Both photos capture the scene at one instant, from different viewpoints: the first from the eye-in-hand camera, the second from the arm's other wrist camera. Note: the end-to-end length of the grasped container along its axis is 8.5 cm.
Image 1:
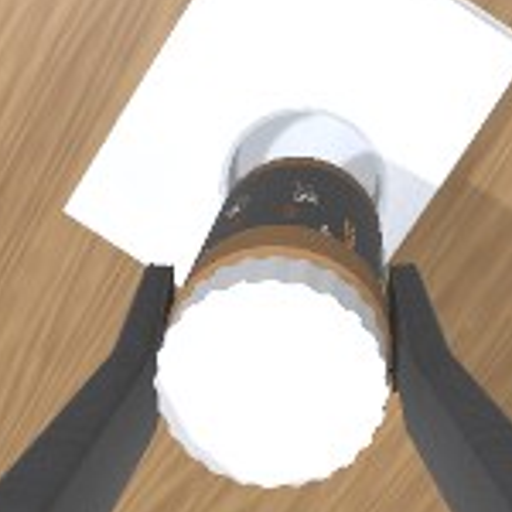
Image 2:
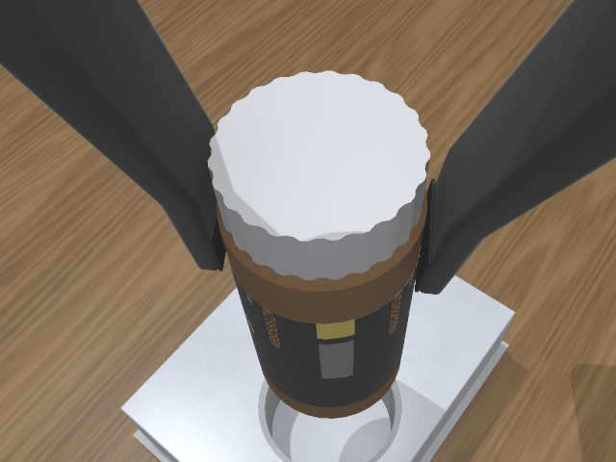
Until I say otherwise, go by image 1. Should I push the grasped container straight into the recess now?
Yes. It's lined up and straight, so slide it straight in.
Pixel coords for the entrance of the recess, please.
(303,190)
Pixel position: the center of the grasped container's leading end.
(299,233)
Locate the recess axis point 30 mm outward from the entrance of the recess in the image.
(297,219)
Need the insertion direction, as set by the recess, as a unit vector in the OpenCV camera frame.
[0.07, -0.09, 0.99]
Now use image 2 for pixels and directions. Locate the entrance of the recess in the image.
(329,403)
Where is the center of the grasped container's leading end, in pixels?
(330,350)
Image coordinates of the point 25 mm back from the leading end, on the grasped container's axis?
(327,310)
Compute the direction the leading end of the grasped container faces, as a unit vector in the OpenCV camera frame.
[0.05, 0.55, 0.83]
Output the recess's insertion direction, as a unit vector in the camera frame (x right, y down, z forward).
[0.05, 0.55, 0.83]
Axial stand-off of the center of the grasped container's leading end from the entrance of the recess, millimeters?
43 mm
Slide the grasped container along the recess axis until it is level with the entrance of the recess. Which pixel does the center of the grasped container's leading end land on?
(333,403)
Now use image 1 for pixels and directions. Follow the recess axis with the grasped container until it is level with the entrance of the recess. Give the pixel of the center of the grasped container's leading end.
(307,189)
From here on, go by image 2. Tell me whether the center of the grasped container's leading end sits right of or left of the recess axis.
right
